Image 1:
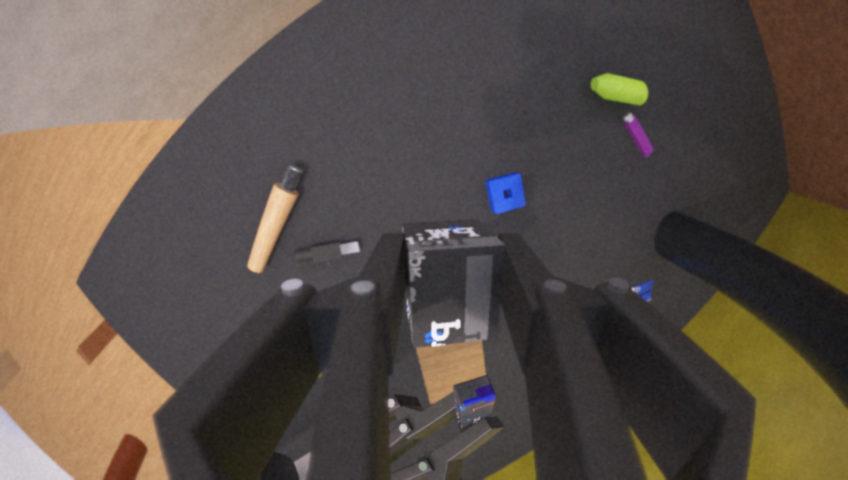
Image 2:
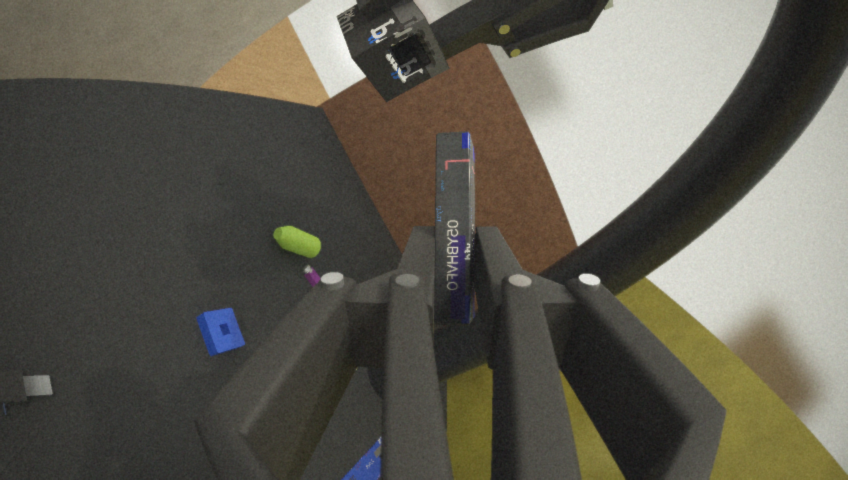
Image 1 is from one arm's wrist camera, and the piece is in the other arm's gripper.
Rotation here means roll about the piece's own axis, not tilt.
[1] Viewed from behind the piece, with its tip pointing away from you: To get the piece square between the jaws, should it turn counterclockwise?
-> no

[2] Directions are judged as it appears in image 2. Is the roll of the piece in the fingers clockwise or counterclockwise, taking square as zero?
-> counterclockwise

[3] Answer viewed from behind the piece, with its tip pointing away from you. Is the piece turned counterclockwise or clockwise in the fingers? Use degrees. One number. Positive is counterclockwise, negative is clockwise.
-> 11

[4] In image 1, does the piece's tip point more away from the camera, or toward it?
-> toward

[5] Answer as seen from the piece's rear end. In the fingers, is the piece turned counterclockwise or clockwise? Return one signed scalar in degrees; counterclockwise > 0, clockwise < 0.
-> 11
